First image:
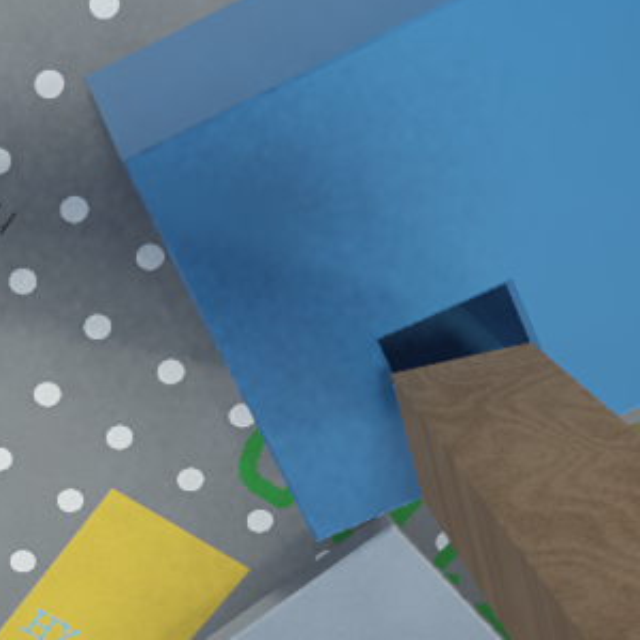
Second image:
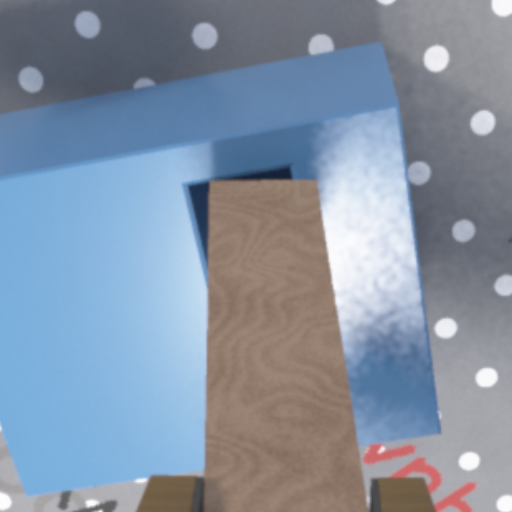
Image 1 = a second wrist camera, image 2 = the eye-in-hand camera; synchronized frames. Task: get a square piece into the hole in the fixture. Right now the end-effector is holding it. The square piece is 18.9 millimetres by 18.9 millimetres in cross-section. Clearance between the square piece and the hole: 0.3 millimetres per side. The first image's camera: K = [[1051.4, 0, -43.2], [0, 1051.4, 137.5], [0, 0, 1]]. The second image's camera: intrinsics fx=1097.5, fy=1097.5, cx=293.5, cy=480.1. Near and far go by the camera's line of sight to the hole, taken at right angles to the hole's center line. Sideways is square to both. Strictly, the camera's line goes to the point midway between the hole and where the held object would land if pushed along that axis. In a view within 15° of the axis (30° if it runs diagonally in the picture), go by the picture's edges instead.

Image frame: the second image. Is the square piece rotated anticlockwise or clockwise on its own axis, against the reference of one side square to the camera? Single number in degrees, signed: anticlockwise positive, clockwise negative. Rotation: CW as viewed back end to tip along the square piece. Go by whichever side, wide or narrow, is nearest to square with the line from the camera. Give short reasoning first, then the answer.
Across its tip, its midline runs from (211, 230) to (315, 228)
Square to the camera, that would run from (211, 232) to (315, 226)
So it's rolled about 3° clockwise
Answer: -3

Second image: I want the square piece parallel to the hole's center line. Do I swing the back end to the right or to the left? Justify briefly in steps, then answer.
Tip at (263, 229)
50 mm back along its center line: (274, 388)
If it were straight, that would be at (252, 350)
The difference has a component of 26.7 px to the right
At about 6.91 px/mm, that's 26.7 / 6.91 = 3.9 mm
Its back end leans asin(3.9 / 50) = 4° that way, so its tip points to the left
Answer: left

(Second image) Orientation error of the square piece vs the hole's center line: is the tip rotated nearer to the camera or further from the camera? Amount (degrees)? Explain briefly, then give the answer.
If it were straight, the square piece would be seen about 20° from end-on
It's seen about 27° from end-on
Its back end leans 27 - 20 = 7° further from the camera, so its tip points nearer to the camera
Answer: 7° nearer

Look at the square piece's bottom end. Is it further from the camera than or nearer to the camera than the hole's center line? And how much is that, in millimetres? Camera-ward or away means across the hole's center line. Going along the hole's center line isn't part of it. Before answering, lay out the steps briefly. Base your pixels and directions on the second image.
The second image: tip at (263, 229), hole at (249, 227)
The first image: tip at (475, 421), hole at (467, 369)
Let g be the gap along the axis, d the offset away from the second image's camera, and s the offset to the right in the second image
s ≈ 2.7 mm
In the second image it looks -0.1 mm out along the axis: 0.34 g + 0.94 d - 0.02 s = -0.1
In the first image it looks 5.9 mm out along the axis: 0.59 g - 0.67 d - 0.45 s = 5.9
Solving: g = 8.5 mm, d = -3.1 mm
Answer: 3.1 mm nearer

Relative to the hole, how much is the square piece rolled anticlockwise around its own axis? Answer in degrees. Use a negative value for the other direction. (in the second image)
-11
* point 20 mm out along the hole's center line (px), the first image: (537, 444)
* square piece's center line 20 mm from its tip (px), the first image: (536, 492)
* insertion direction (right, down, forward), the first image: [0.02, -0.27, 0.96]
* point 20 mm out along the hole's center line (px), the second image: (244, 267)
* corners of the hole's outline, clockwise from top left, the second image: (187, 186), (290, 168), (308, 267), (210, 283)
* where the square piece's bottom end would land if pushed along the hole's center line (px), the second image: (265, 213)
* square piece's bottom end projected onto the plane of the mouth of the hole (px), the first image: (449, 390)
